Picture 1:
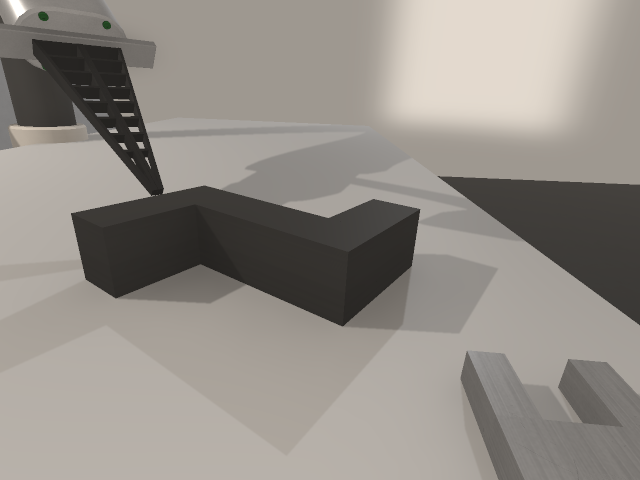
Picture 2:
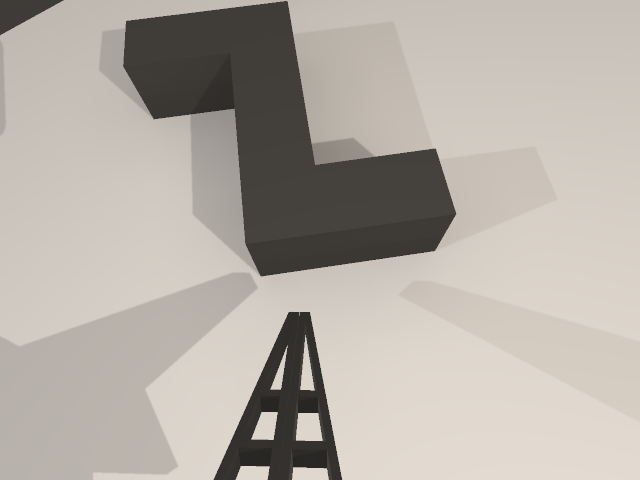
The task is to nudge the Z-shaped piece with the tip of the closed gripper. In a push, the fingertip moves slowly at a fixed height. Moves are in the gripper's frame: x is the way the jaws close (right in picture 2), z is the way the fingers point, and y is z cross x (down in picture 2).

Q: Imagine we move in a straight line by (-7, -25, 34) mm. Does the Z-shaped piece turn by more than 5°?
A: No

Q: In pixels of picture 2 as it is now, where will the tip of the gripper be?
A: (283, 193)

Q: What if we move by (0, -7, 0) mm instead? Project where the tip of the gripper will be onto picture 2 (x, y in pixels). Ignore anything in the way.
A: (298, 297)

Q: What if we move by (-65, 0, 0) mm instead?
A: (83, 314)

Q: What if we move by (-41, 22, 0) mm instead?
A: (174, 368)

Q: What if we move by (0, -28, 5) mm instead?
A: (297, 226)
